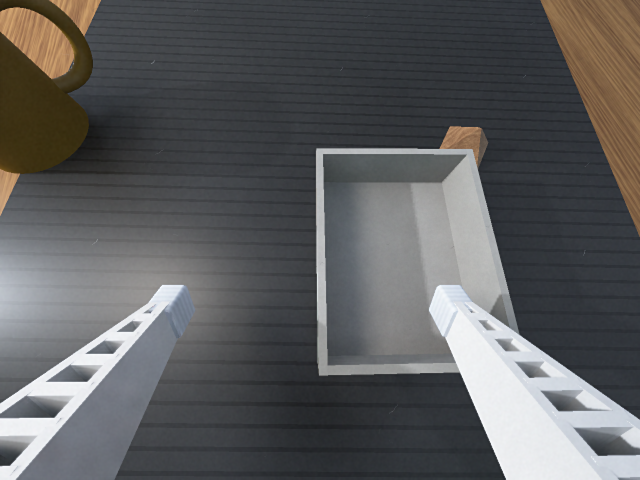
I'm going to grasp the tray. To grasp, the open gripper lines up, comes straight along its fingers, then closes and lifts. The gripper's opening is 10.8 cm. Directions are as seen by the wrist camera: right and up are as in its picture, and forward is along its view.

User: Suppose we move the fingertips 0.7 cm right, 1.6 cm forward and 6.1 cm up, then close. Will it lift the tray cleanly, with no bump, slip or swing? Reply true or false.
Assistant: false

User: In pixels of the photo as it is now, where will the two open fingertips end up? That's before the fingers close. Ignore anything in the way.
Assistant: [222, 170] and [432, 172]

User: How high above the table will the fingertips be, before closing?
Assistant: 5.1 cm

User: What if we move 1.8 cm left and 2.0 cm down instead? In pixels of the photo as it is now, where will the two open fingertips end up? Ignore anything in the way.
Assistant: [151, 343] and [392, 342]
